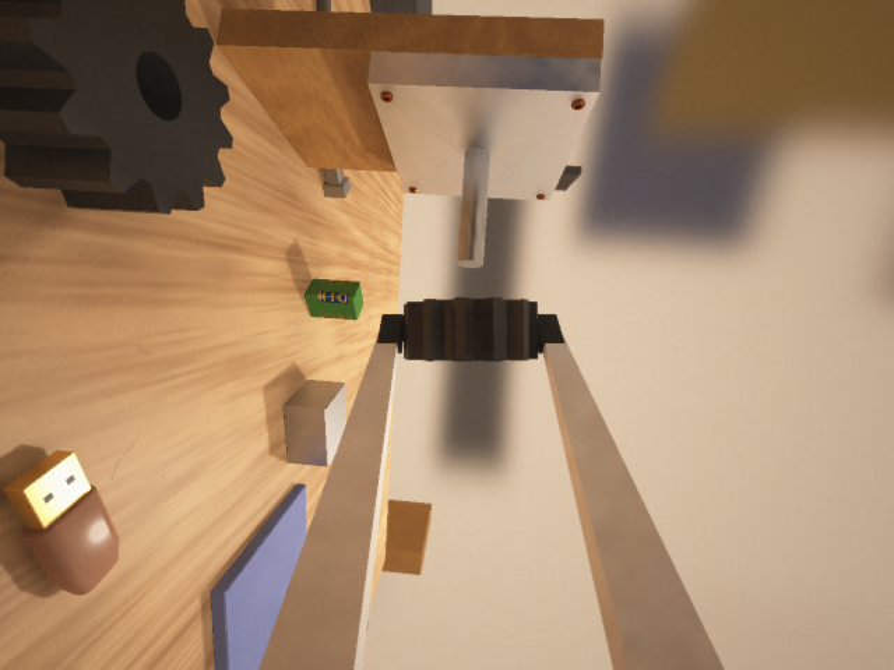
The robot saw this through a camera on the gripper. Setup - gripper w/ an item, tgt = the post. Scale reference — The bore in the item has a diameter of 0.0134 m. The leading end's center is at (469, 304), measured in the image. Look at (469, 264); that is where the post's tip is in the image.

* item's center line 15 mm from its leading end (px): (470, 340)
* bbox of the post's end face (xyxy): [456, 260, 482, 267]
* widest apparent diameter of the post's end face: 27 px
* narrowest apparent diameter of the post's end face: 8 px
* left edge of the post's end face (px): (456, 263)
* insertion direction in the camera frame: [0.08, -0.99, 0.11]
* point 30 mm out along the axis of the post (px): (464, 334)
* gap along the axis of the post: 17.4 mm
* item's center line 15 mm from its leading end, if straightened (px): (467, 340)
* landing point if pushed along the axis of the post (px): (472, 263)

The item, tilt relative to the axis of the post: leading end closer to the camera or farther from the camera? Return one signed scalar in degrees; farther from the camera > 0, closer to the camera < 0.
-6
